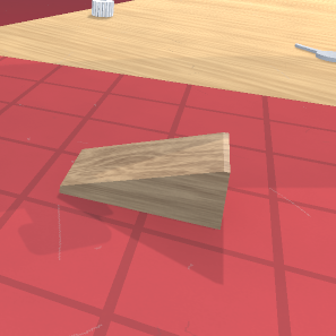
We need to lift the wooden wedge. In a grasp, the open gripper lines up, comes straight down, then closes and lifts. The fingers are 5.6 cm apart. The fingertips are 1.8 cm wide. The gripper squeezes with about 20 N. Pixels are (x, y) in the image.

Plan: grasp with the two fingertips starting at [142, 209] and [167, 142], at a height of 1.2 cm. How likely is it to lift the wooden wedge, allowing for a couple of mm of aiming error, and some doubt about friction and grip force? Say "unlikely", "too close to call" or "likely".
likely
